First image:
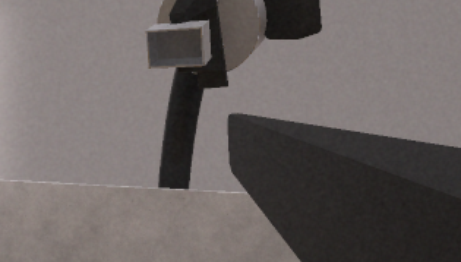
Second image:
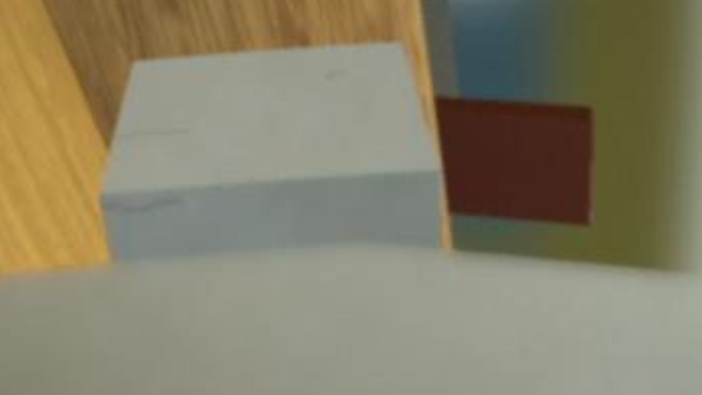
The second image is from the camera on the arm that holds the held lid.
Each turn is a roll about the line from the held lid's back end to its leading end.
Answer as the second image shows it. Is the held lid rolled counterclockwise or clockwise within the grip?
Counterclockwise

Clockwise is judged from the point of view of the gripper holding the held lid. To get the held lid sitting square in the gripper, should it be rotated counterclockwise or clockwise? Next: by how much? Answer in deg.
Clockwise, 5°

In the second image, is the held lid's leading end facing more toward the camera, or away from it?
Away
